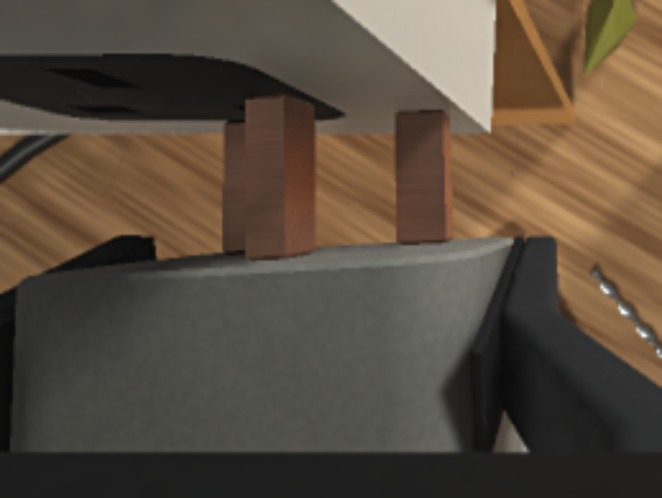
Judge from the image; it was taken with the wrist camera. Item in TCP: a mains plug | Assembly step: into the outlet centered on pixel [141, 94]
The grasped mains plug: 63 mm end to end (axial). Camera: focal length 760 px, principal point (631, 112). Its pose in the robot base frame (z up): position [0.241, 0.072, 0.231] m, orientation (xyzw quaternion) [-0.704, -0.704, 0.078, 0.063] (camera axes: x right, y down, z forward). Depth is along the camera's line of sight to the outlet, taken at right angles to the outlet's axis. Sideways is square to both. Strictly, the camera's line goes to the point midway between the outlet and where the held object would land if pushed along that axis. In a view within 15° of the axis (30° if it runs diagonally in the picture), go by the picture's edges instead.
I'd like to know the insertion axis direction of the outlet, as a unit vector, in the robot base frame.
[-1.00, 0.00, 0.00]
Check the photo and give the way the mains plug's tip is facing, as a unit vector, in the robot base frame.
[-1.00, -0.06, 0.08]
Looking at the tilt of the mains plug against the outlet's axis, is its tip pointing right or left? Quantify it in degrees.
5 deg left
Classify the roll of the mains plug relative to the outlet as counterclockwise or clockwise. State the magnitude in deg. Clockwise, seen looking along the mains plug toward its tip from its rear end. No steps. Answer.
2 deg clockwise
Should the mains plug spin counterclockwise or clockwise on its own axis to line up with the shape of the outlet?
counterclockwise
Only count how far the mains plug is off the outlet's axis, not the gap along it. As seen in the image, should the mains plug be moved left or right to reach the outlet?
Left
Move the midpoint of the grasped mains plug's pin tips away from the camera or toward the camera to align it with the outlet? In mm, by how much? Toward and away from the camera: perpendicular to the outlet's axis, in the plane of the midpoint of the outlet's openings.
11 mm away
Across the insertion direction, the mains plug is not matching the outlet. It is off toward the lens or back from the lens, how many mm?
Toward the lens, 11 mm.
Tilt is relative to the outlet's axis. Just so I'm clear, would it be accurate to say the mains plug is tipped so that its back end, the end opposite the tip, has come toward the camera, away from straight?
No
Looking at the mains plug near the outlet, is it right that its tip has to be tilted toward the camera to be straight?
No
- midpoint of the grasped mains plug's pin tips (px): (309, 107)
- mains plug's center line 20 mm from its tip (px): (310, 276)
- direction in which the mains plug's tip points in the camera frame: [-0.05, -0.99, 0.12]
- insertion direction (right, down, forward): [0.00, -0.98, 0.20]
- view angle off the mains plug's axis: 82 deg
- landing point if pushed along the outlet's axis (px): (311, 92)
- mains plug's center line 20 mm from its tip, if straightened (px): (294, 277)
